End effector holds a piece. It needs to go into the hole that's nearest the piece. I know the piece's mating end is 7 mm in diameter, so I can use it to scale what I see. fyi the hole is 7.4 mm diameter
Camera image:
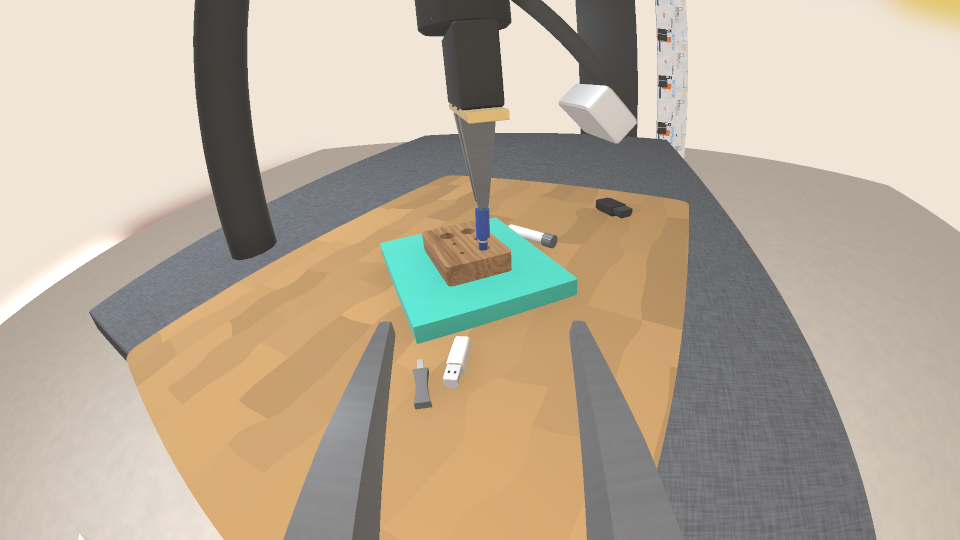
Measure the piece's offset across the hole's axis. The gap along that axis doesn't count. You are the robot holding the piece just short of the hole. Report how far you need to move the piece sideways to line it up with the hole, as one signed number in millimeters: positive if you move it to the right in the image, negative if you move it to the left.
+1.5 mm
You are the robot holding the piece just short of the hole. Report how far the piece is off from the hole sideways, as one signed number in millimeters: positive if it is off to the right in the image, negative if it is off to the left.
-1.5 mm
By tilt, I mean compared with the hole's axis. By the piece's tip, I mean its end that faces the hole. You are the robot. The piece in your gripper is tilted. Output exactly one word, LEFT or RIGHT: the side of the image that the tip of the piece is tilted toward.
LEFT
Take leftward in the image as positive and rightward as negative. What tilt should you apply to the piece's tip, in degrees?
-2°
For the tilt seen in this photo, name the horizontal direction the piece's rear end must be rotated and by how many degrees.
Left, 2°
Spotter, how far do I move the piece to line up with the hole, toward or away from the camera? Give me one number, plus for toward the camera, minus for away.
-3.0 mm
